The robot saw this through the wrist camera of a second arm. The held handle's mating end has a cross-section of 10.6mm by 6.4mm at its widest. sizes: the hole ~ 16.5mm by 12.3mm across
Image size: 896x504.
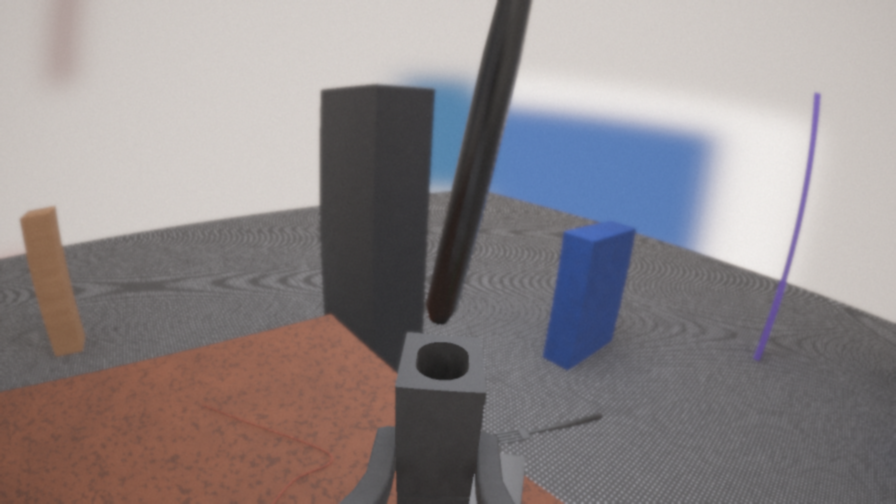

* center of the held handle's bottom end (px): (439, 316)
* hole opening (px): (442, 359)
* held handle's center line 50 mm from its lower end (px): (499, 69)
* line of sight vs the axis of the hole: 57°
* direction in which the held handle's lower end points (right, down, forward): [-0.21, 0.90, 0.39]
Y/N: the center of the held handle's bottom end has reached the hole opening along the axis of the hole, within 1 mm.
no
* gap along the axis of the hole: 13.8 mm
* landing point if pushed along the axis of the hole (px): (436, 371)
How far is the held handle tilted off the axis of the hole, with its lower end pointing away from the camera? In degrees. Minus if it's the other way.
+5
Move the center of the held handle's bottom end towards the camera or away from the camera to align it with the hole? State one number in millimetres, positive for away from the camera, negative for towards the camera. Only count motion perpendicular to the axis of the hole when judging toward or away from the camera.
+4.7
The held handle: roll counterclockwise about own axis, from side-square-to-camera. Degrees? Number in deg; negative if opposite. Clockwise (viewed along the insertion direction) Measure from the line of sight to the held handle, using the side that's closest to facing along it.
-6
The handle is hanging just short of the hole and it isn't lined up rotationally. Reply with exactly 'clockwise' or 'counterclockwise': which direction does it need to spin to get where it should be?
counterclockwise
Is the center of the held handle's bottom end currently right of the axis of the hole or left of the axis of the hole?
left
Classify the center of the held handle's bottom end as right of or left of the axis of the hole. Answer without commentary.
left
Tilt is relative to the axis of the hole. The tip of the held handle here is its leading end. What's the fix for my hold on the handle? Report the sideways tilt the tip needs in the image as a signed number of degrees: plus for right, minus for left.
9°
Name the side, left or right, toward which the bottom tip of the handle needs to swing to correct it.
right
